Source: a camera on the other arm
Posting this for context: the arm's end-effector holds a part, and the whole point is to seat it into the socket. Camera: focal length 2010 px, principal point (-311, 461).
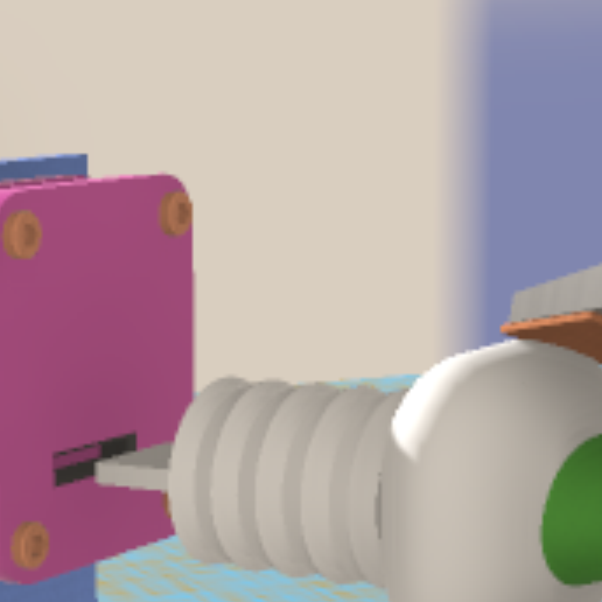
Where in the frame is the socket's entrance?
(95, 459)

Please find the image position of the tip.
(132, 461)

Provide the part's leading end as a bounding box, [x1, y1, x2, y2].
[96, 442, 167, 482]

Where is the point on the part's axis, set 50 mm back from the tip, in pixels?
(506, 500)

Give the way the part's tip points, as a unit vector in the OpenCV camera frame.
[-0.70, -0.09, 0.71]

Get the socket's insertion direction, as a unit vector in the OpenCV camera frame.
[-0.70, -0.09, 0.71]

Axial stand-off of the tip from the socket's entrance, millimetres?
5.8 mm

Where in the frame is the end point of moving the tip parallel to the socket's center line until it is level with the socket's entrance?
(95, 458)

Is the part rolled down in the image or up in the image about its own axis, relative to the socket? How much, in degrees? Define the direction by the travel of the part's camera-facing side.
0 degrees

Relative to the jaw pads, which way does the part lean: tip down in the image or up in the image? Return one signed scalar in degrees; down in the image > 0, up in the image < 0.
0

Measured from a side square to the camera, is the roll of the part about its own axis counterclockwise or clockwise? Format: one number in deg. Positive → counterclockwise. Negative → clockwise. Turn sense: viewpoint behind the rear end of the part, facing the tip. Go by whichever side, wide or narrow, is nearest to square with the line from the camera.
+13

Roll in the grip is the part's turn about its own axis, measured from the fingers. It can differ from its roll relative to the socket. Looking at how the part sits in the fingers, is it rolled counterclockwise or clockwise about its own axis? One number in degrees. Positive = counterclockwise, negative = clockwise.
+23

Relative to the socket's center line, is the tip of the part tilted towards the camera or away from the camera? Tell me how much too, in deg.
0 degrees
